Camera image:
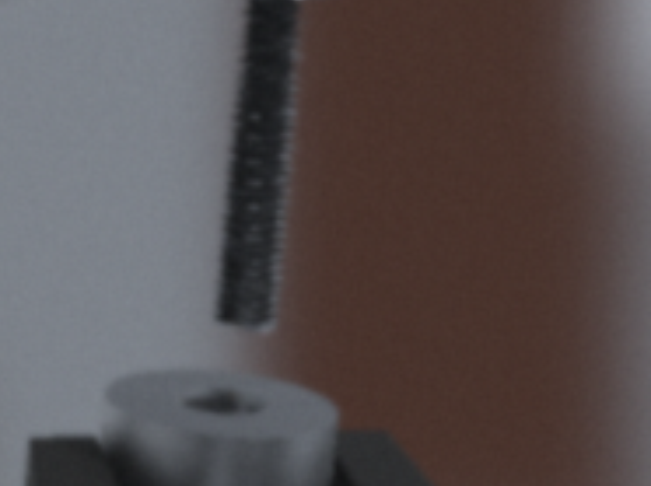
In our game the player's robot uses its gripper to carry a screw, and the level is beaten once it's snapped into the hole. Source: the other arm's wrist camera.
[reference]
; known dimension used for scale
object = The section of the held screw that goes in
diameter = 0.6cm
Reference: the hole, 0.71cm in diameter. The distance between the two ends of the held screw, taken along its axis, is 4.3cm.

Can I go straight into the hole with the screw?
No. Move the screw 1.5 mm left and 3.7 mm farther from the camera. Then slide it straight in.
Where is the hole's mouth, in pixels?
(219, 401)
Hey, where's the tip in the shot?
(243, 324)
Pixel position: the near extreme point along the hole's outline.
(218, 411)
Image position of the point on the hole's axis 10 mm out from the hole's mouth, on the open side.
(229, 298)
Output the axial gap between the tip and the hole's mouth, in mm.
8.5
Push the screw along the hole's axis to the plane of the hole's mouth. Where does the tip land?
(235, 414)
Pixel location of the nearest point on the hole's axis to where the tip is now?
(228, 313)
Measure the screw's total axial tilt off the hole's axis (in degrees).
1
